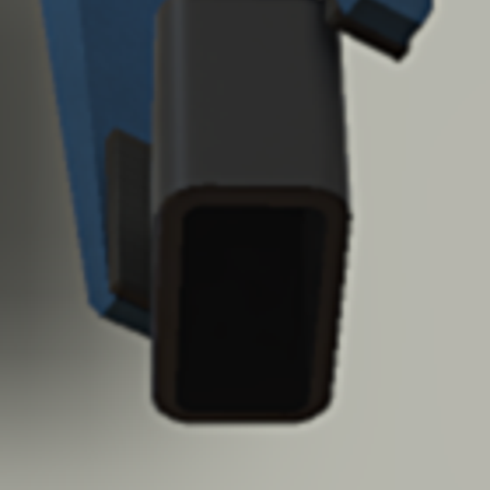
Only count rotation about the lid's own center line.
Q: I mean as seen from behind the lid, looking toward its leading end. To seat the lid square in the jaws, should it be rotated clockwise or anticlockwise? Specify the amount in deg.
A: 31 deg anticlockwise
